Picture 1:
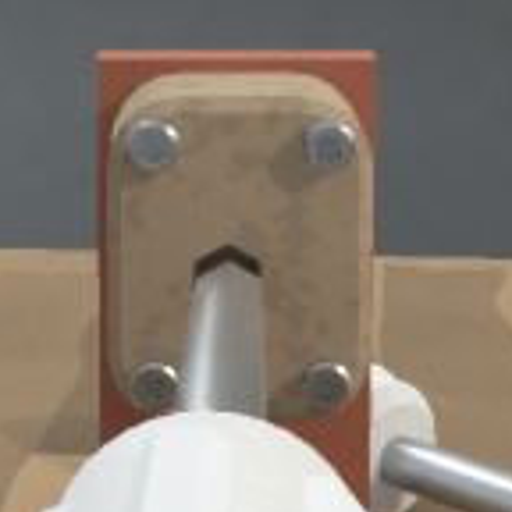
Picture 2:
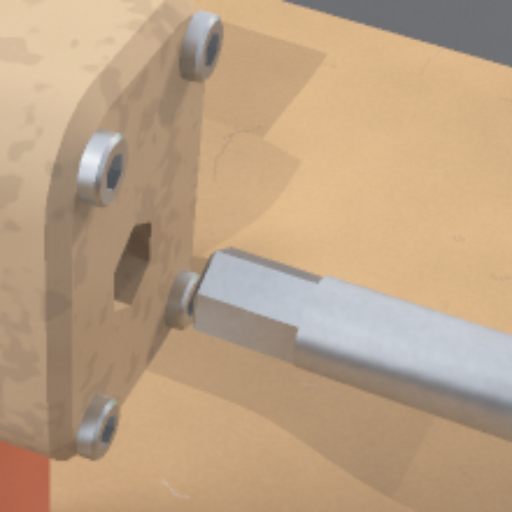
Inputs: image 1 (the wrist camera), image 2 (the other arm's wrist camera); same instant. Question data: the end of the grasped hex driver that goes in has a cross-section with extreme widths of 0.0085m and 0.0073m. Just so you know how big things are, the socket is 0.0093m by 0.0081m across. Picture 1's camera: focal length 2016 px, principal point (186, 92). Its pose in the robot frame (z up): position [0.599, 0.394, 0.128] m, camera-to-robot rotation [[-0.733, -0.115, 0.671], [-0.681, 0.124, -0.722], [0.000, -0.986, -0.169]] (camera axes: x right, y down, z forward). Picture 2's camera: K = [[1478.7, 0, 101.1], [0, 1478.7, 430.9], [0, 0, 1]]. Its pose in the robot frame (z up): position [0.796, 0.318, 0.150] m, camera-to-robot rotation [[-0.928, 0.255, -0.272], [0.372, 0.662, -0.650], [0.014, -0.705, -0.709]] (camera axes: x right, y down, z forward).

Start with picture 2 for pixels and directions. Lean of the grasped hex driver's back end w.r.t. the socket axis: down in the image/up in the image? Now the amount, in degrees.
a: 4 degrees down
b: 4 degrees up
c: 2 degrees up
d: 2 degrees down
d
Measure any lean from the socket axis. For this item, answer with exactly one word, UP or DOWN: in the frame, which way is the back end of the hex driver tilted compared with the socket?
DOWN
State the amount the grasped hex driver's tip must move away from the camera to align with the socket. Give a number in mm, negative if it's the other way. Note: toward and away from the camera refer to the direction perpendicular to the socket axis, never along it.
0
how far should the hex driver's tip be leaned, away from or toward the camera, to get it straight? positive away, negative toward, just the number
-2°
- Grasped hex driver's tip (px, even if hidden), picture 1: (228, 295)
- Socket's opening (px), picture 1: (227, 281)
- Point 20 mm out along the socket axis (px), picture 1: (231, 329)
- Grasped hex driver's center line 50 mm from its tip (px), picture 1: (217, 443)
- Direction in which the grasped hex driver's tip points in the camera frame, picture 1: [0.04, -0.17, 0.98]
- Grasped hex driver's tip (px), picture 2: (208, 286)
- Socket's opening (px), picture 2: (132, 266)
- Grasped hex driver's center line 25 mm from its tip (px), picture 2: (478, 377)
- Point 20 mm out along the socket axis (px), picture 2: (341, 330)
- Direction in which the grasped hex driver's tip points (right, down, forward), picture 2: [-0.89, -0.34, 0.32]
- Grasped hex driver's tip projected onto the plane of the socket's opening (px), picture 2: (132, 263)
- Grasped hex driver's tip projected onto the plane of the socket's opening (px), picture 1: (227, 278)
